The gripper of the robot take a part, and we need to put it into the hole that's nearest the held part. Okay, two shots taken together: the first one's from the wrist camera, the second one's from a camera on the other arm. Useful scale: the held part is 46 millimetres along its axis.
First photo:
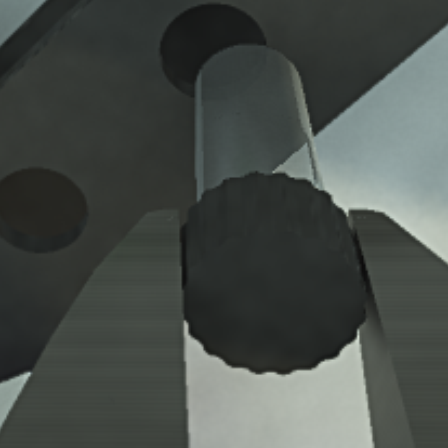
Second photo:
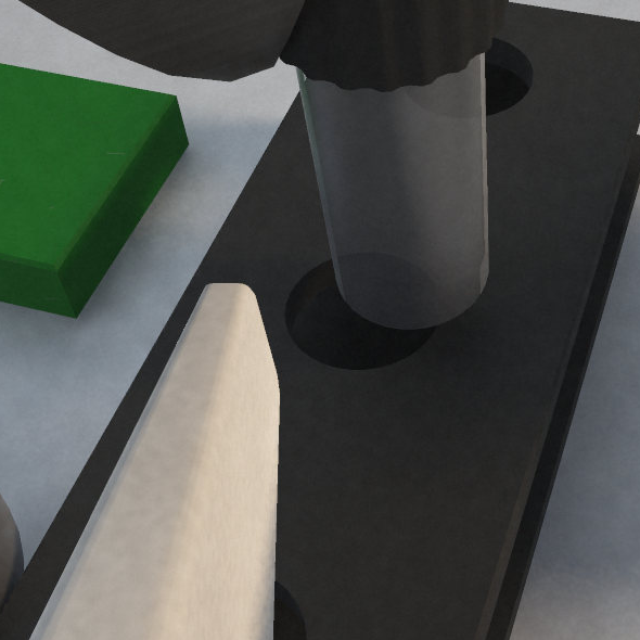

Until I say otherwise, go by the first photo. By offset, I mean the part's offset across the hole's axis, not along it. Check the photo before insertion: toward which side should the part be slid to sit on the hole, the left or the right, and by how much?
The left, 4.5 mm
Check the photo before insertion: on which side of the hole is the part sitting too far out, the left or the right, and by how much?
The right, 4.5 mm
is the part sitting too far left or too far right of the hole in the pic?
too far right
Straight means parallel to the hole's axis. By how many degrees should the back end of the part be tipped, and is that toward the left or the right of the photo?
3°, toward the right.
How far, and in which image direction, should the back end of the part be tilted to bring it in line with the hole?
3° to the right
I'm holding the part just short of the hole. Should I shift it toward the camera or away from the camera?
I should shift it toward the camera.
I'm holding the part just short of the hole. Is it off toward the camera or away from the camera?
It's off away from the camera.
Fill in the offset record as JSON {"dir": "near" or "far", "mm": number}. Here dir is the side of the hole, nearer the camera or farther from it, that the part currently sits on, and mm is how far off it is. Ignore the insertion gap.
{"dir": "far", "mm": 4.0}
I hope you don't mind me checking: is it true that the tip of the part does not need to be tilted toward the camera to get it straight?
Yes
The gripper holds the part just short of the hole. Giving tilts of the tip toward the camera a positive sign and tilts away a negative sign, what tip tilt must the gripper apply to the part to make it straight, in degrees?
-3°
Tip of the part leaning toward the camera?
Yes
